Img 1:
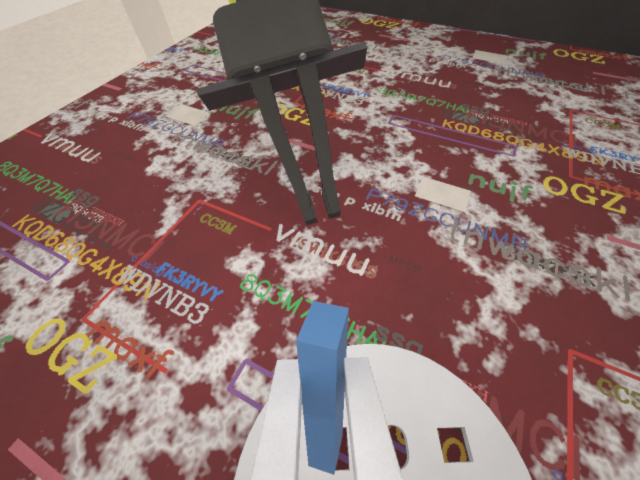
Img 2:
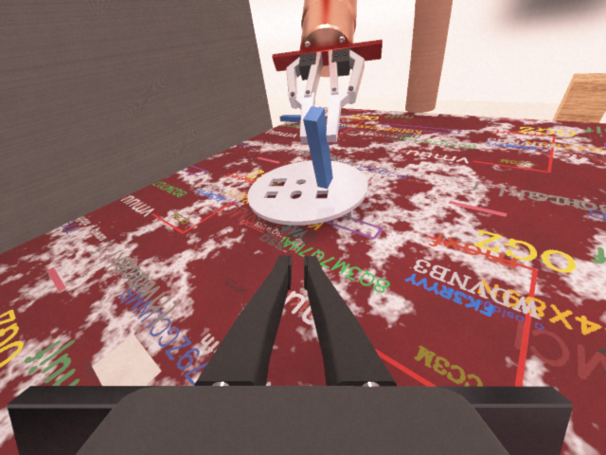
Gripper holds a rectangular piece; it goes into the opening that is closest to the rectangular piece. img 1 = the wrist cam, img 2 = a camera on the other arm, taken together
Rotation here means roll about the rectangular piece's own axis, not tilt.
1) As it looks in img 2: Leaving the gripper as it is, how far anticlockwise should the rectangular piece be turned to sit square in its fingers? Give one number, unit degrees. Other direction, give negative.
17
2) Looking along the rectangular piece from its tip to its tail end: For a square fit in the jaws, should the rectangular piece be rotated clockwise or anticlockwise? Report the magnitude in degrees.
Clockwise, 17°
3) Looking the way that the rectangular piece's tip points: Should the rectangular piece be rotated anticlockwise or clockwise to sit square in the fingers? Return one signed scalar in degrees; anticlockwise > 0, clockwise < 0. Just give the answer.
17
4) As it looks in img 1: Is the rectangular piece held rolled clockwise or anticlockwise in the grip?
Clockwise
